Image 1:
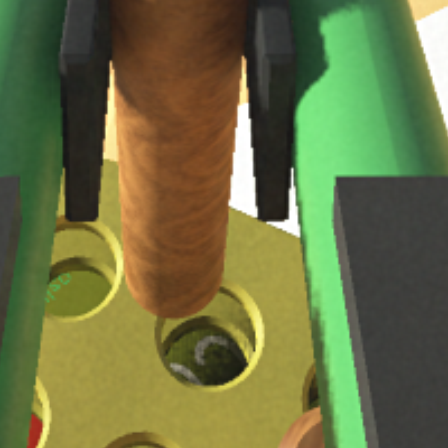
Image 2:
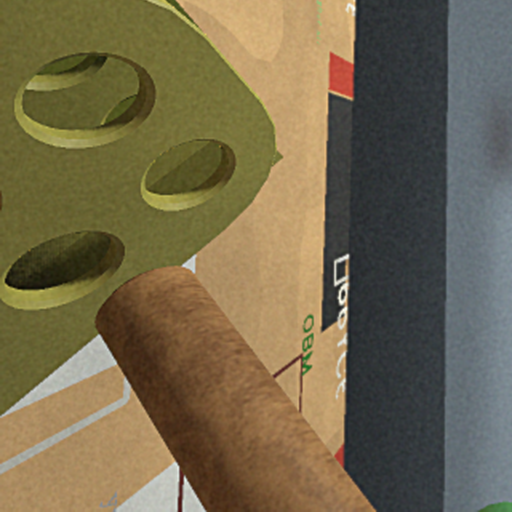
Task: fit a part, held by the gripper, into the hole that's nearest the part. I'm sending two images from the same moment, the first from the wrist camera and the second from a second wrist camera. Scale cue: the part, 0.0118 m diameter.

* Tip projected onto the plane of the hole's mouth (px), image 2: (110, 244)
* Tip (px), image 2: (144, 294)
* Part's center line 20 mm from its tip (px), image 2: (218, 402)
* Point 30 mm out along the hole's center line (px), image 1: (215, 239)
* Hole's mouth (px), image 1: (209, 332)
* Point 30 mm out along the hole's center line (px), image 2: (163, 434)
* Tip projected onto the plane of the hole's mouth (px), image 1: (173, 303)
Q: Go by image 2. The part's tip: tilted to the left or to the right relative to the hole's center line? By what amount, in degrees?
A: 0 degrees
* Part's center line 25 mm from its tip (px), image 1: (175, 180)
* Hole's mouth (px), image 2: (66, 270)
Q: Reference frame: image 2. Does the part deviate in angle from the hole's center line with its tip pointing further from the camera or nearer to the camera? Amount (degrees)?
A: 1 degree nearer
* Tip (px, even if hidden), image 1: (174, 271)
